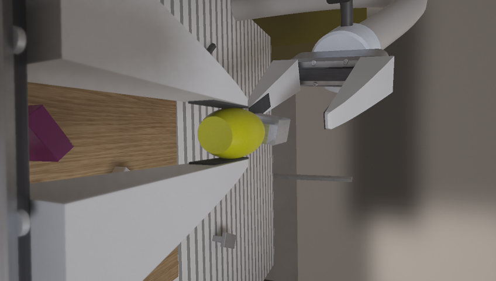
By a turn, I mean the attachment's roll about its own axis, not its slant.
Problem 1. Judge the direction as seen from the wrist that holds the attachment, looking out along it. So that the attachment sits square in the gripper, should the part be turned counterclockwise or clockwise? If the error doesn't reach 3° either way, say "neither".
counterclockwise
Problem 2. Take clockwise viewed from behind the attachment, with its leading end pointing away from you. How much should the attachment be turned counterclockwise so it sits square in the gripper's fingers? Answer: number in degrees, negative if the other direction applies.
11
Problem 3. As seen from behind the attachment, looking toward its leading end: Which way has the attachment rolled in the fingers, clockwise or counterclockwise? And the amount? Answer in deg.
11° clockwise
